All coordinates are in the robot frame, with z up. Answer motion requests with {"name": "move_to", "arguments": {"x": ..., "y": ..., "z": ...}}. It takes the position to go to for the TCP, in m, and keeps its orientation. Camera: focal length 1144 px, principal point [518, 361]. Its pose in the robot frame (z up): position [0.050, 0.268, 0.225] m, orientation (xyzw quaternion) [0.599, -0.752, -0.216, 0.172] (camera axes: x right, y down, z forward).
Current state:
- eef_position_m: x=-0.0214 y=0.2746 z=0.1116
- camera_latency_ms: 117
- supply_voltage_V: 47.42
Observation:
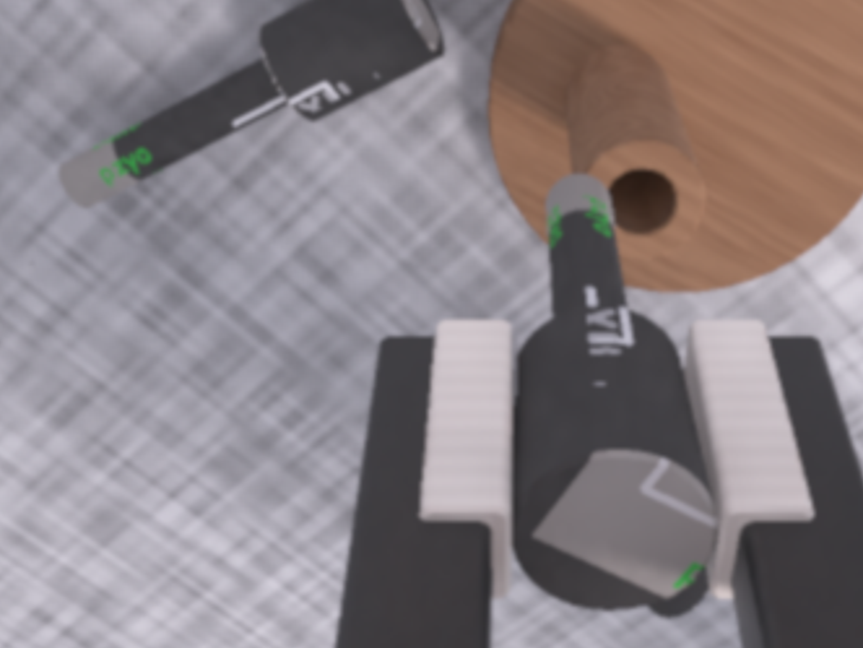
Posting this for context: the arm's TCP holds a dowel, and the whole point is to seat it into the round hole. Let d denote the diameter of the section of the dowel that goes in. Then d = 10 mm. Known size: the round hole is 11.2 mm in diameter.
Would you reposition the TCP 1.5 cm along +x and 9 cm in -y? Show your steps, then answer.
Now at x=-0.0214 y=0.2746 z=0.1116
Move by x=0.0150 y=-0.0900 z=0.0000
x: -0.0214 + 0.0150 = -0.0064
y: 0.2746 - 0.0900 = 0.1846
z: 0.1116 + 0.0000 = 0.1116
Final answer: {"name": "move_to", "arguments": {"x": -0.0064, "y": 0.1846, "z": 0.1116}}

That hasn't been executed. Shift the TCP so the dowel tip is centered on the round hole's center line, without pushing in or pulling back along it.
{"name": "move_to", "arguments": {"x": -0.0235, "y": 0.2651, "z": 0.1116}}

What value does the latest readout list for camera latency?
117 ms
